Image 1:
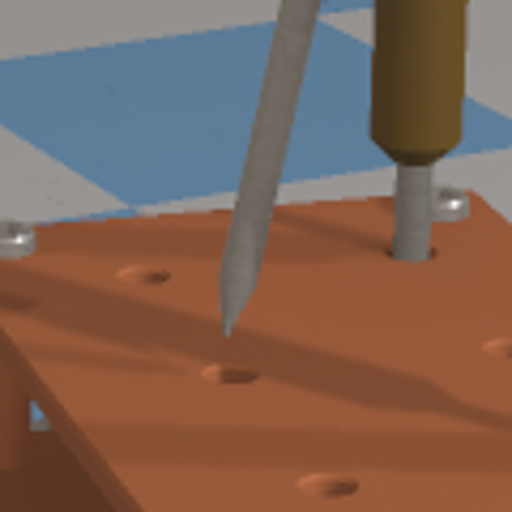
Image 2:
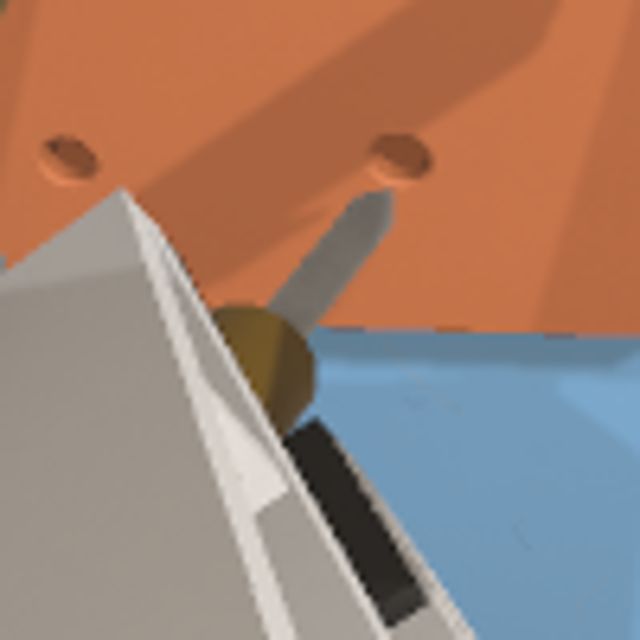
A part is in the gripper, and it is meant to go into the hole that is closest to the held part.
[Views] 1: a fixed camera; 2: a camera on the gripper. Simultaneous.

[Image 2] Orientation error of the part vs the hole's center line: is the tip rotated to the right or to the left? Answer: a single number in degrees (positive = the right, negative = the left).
11
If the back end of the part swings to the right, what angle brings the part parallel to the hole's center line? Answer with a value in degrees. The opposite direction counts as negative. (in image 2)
11
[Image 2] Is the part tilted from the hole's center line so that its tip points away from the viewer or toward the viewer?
Away
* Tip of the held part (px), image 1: [225, 335]
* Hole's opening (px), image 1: [230, 374]
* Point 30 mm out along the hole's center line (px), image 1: [240, 5]
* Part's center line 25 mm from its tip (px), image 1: [295, 23]
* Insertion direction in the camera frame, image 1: [-0.01, 0.94, 0.34]
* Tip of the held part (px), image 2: [389, 191]
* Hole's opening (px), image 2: [399, 160]
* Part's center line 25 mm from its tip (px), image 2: [274, 337]
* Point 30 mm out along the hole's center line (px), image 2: [337, 444]
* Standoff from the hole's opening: 3.1 mm
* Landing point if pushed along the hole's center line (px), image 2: [395, 165]
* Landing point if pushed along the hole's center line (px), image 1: [224, 373]
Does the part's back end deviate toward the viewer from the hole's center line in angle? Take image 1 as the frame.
No
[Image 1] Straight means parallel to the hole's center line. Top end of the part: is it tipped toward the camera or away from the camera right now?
away
